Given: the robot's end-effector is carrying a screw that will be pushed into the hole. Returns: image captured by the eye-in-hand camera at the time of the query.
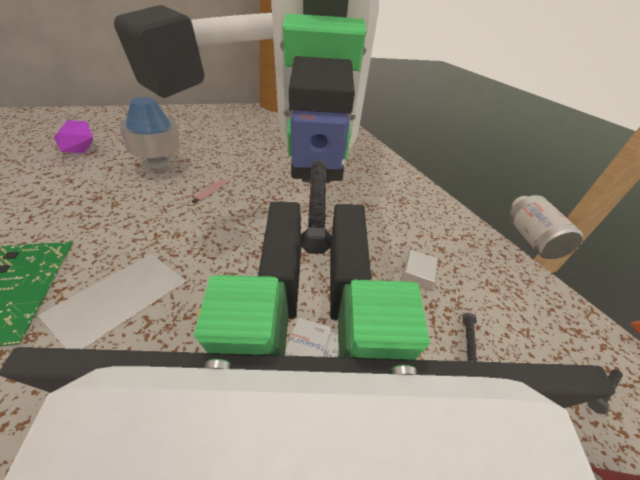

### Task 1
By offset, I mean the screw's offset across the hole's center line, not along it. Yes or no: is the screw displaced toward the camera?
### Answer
No

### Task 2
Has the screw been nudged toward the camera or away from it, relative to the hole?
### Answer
Away from it

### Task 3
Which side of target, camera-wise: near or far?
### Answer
Far.
